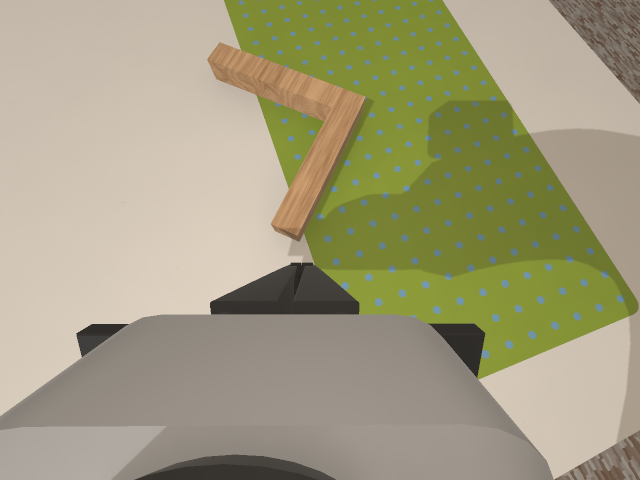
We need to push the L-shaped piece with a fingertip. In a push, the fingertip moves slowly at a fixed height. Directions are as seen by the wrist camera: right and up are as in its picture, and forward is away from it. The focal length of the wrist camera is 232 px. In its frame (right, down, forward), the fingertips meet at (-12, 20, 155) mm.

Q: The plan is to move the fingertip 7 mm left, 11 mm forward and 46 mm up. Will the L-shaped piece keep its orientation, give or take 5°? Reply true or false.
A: true

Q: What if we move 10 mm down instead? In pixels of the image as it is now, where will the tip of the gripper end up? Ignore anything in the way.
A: (301, 285)

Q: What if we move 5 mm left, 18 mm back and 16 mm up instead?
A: (291, 246)
